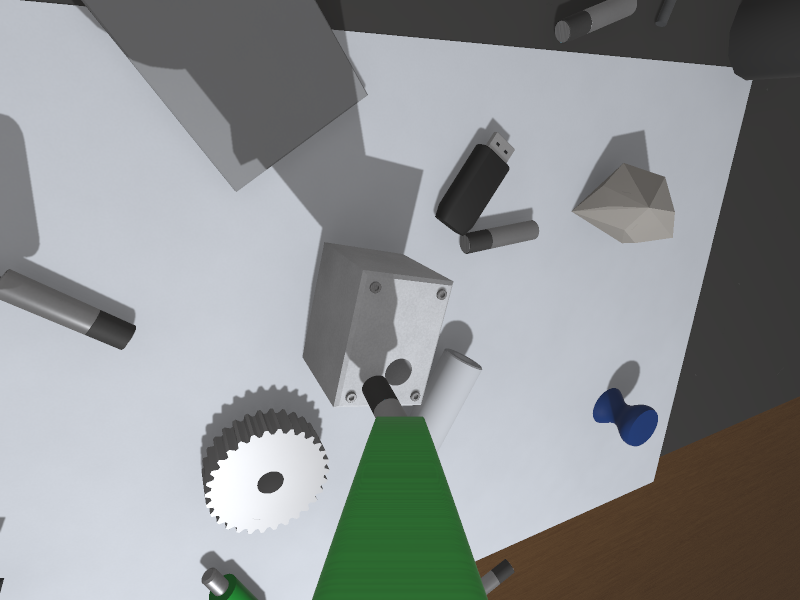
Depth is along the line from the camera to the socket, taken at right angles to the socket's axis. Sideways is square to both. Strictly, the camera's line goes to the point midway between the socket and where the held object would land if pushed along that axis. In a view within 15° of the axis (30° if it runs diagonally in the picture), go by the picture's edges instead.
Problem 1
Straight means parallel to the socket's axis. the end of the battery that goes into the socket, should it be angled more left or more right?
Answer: left
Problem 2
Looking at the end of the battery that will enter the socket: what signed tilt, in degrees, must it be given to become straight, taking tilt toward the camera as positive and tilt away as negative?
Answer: -7°
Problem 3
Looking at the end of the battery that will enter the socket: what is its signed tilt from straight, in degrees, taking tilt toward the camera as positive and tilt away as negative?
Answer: 7°
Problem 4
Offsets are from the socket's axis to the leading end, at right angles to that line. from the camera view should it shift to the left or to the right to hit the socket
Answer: to the right
